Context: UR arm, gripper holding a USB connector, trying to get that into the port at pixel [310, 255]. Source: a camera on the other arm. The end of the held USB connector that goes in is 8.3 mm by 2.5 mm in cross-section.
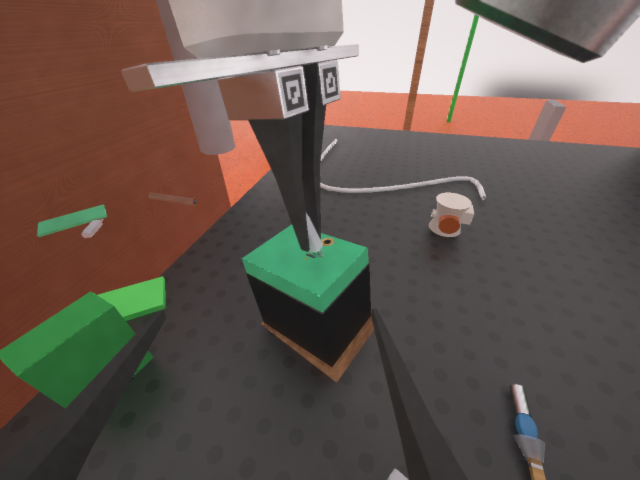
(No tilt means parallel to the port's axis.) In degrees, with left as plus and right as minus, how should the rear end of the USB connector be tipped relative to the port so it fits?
-15.3°

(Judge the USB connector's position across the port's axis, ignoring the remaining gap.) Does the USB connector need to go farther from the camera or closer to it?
Farther from the camera, by 8.0 mm.

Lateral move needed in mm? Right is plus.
-5.6 mm

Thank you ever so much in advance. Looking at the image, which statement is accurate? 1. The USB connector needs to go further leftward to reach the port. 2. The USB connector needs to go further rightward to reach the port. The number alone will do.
1

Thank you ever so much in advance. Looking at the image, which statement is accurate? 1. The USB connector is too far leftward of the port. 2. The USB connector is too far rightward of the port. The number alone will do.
2
